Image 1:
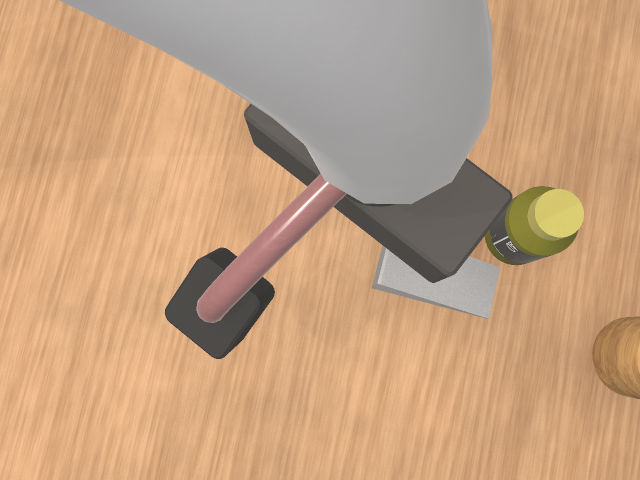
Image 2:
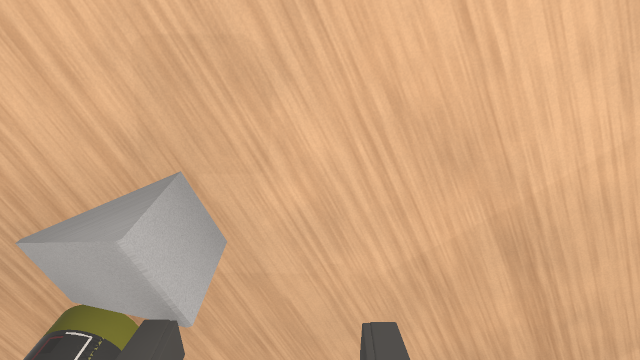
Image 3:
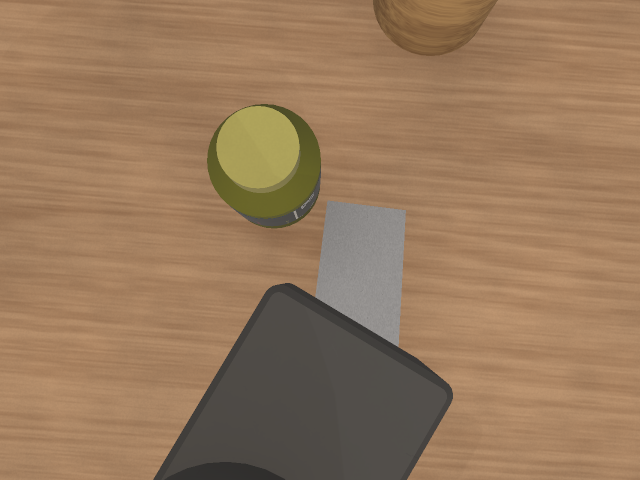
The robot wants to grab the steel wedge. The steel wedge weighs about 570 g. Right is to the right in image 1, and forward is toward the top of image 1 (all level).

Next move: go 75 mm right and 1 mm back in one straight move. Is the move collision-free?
No
